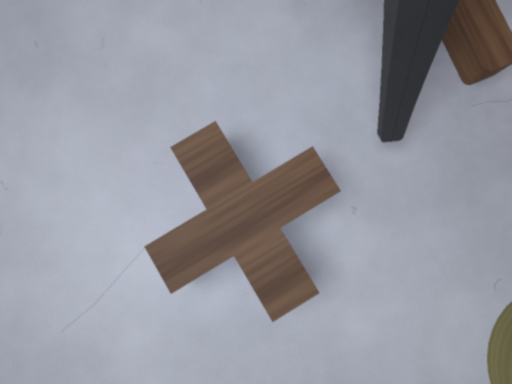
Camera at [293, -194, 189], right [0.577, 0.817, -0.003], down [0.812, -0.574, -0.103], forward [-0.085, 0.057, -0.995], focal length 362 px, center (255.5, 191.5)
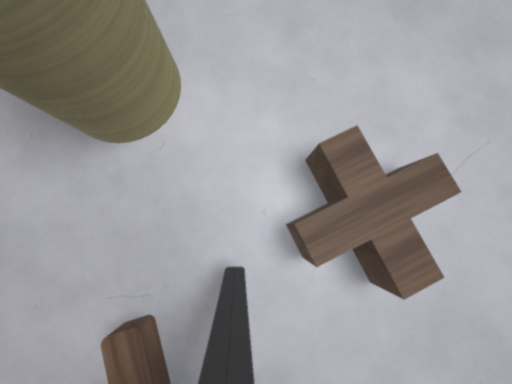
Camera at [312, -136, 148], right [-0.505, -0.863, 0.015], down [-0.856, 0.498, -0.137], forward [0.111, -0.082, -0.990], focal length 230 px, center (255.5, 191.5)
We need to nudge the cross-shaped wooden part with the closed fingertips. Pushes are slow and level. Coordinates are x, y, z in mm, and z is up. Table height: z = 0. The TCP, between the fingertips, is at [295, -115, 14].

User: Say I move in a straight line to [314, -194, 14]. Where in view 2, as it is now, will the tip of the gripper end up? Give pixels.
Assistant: [334, 172]

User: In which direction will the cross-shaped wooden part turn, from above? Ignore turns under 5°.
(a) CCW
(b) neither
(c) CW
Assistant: c

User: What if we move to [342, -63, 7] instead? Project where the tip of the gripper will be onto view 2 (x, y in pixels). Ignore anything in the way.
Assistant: [120, 243]
